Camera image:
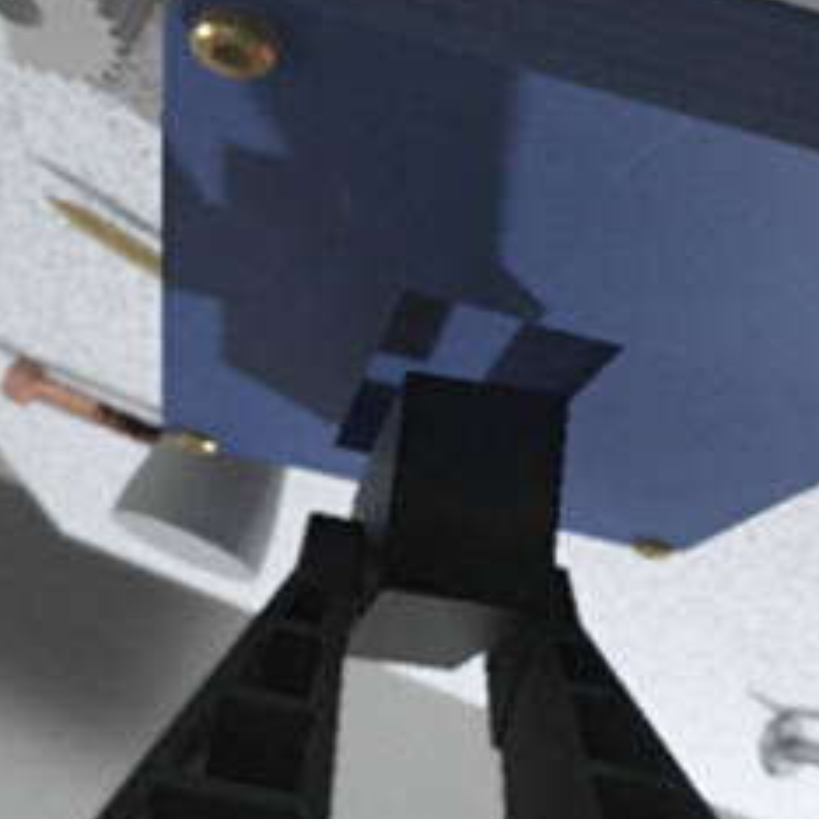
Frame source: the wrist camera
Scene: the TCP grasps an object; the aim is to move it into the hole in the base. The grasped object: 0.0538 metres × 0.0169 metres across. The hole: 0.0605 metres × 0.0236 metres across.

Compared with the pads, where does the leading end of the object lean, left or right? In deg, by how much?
left, 4°
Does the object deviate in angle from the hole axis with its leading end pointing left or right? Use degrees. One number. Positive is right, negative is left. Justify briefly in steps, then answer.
Leading end at [445, 451]
20 mm back along its center line: [426, 617]
If it were straight, that would be at [413, 614]
The difference has a component of 13.1 px right
At about 8.71 px/mm, that's 13.1 / 8.71 = 1.5 mm
Its tail end leans asin(1.5 / 20) = 4° that way, so its leading end points left
Answer: -4
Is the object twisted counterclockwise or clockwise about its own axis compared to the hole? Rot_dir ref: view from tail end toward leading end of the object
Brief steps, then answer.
Across its leading end, its midline runs from [379, 441] to [510, 461]
Matched to the hole, that would run from [379, 440] to [509, 461]
So it's rolled about 2° counterclockwise
Answer: counterclockwise
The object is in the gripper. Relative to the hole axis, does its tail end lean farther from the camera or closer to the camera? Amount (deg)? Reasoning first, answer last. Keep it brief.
If it were straight, the object would be seen about 73° from end-on
It's seen about 74° from end-on
Its tail end leans 74 - 73 = 1° farther from the camera, so its leading end points closer to the camera
Answer: farther, 1°
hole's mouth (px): [454, 404]
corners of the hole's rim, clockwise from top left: [404, 289], [625, 346], [489, 483], [331, 446]
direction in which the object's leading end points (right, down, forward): [0.11, -0.94, 0.32]
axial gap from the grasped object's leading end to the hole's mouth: 6.9 mm
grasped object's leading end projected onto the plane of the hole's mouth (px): [455, 398]
